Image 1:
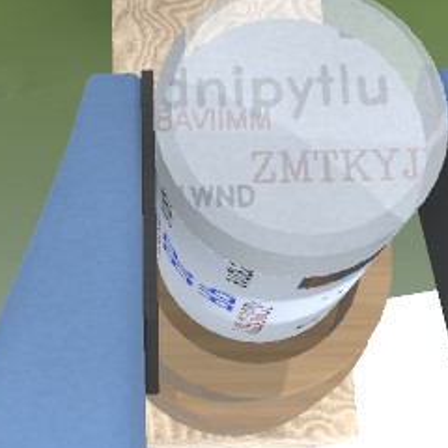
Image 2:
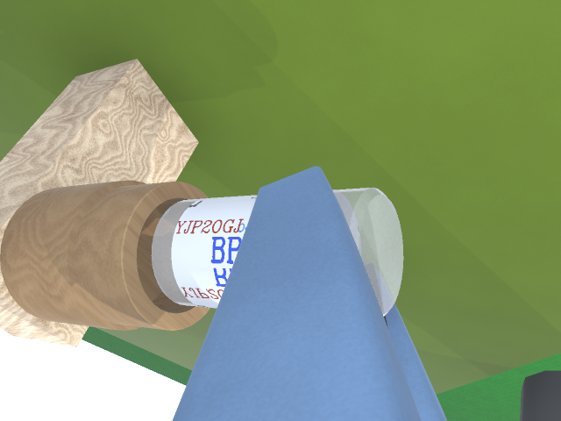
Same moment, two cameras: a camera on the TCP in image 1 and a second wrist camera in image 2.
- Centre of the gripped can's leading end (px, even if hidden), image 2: (186, 252)
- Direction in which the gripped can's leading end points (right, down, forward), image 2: [-0.84, 0.04, 0.54]
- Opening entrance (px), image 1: (253, 251)
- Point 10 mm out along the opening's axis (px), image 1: (258, 238)
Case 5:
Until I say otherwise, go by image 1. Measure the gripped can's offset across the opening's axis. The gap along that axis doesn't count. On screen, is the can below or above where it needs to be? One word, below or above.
above
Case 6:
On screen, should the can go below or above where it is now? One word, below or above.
below
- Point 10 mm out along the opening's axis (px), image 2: (203, 255)
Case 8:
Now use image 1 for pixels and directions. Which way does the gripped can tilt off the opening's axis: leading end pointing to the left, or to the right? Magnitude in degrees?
0.0°
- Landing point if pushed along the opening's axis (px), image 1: (253, 244)
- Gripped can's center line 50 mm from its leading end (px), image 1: (285, 154)
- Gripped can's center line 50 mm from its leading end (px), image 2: (318, 253)
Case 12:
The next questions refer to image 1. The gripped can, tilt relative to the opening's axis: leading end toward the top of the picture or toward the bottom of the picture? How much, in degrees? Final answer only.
Up, 0.1°
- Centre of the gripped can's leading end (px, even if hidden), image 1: (254, 242)
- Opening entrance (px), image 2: (181, 255)
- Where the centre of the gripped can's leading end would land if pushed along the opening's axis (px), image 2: (183, 252)
